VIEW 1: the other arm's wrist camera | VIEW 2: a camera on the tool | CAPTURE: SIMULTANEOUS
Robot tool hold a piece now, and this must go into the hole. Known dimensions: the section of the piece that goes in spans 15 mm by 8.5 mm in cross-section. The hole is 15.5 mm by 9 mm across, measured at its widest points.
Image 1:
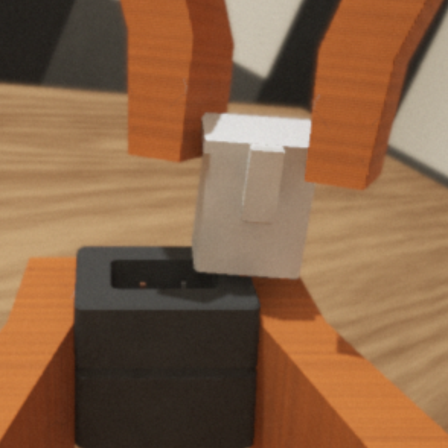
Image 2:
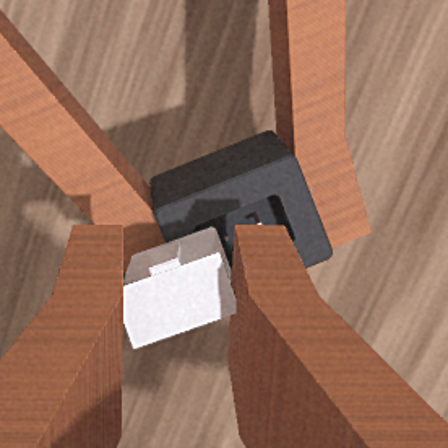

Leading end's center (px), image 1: (243, 260)
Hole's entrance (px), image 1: (163, 273)
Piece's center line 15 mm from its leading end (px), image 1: (257, 169)
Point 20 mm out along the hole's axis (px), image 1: (165, 145)
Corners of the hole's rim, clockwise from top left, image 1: (110, 259), (212, 259), (220, 288), (110, 288)
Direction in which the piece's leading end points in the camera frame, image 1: [-0.07, 0.93, 0.36]
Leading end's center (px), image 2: (181, 264)
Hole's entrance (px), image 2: (244, 234)
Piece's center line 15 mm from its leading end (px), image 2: (177, 289)
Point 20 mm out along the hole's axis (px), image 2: (263, 274)
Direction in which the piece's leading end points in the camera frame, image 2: [0.07, 0.00, 1.00]
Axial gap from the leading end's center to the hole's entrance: 2.2 mm
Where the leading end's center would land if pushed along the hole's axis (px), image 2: (180, 260)
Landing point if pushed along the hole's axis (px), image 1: (243, 273)
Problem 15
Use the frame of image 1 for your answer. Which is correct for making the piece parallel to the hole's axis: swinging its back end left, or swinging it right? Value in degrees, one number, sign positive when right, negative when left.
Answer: -5
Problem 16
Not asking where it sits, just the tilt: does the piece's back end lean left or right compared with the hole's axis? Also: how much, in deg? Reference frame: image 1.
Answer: 5 degrees right
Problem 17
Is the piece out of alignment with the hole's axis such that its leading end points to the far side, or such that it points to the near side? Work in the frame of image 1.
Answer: Far side
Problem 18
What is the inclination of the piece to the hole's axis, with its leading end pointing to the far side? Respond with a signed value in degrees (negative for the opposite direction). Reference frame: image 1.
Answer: 6
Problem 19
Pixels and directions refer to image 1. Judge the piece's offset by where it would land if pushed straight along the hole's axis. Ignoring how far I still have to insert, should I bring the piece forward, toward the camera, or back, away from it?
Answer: I should bring it forward.
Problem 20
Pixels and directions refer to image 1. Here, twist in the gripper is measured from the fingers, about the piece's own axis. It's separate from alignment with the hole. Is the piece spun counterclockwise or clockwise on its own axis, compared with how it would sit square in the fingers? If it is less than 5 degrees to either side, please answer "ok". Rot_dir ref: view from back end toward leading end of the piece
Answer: Counterclockwise
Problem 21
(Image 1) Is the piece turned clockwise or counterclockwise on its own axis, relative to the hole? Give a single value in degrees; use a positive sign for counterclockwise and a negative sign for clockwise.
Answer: -1
